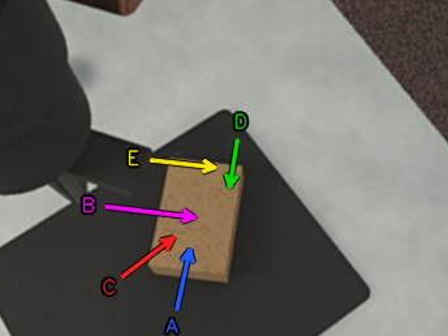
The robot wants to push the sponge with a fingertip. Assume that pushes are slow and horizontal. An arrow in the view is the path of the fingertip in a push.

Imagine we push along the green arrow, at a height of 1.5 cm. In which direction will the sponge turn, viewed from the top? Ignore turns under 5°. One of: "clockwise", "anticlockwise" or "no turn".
clockwise
